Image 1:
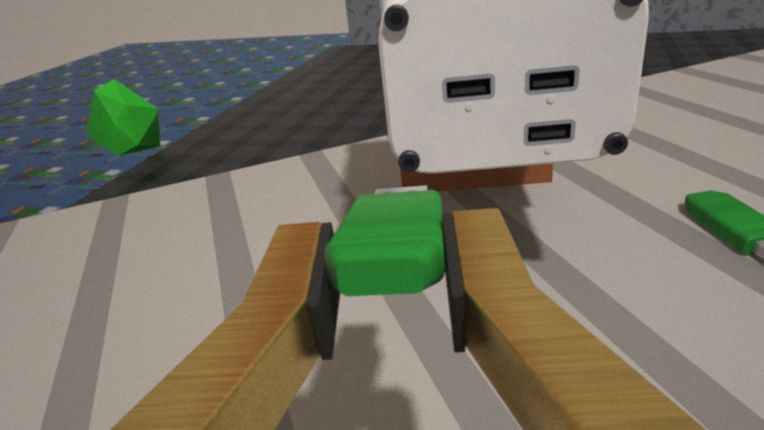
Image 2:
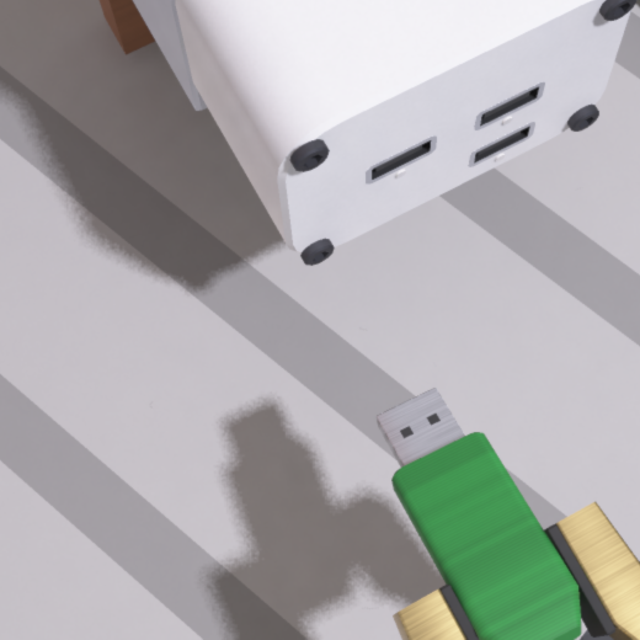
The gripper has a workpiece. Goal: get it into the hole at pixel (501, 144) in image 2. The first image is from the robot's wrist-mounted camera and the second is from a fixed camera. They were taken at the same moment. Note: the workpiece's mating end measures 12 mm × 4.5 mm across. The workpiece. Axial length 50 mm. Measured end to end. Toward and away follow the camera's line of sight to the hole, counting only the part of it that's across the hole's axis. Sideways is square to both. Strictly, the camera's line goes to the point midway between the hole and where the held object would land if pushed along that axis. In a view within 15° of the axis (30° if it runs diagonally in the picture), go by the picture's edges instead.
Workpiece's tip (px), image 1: x=402, y=196
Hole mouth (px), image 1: x=549, y=132
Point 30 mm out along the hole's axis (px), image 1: x=579, y=177
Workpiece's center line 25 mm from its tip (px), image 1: x=393, y=227
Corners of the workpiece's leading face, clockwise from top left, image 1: x=375, y=188, x=427, y=185, x=428, y=204, x=377, y=207
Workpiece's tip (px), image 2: x=406, y=407
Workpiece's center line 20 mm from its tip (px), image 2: x=459, y=496
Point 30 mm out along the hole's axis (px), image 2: x=584, y=270
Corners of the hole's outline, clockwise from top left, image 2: x=475, y=152, x=530, y=125, x=527, y=136, x=473, y=163
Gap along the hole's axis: 38 mm
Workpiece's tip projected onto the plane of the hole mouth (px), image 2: x=307, y=236
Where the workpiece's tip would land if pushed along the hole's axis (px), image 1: x=402, y=137
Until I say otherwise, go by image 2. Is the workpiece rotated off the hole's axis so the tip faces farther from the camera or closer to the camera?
Farther
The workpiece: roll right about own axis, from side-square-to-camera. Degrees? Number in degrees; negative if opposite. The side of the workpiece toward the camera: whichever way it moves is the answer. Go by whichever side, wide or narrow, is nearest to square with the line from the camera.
10
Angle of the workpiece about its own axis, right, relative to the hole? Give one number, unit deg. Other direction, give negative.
0
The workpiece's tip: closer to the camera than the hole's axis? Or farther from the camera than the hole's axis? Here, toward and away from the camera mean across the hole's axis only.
Closer
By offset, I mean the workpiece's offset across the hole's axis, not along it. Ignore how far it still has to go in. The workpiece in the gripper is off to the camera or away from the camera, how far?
To the camera, 13 mm.
